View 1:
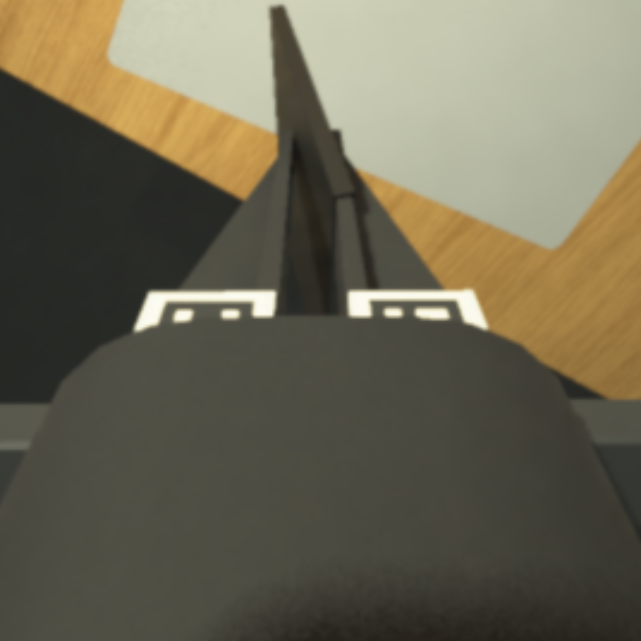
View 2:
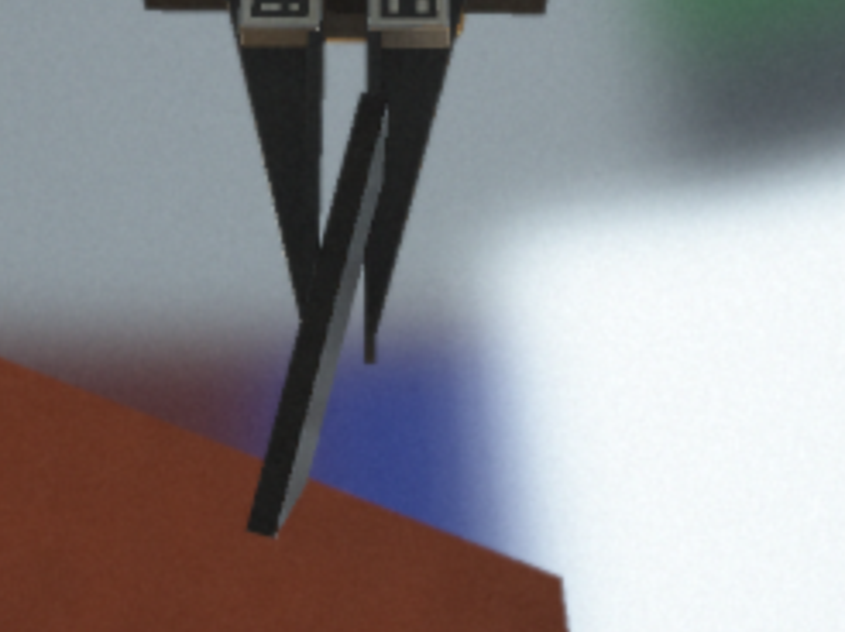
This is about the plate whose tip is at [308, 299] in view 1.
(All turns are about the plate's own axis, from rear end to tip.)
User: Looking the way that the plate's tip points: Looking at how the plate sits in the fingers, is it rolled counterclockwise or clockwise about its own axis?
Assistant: counterclockwise
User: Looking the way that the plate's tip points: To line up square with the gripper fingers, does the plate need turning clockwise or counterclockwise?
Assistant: clockwise
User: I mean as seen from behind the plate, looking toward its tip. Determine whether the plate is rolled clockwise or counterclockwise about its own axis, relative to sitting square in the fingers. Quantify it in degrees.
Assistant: counterclockwise, 14°
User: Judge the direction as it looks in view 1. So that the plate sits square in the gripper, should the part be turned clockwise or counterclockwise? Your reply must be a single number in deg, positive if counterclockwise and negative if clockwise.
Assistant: -14
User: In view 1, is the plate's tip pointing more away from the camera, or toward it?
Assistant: away
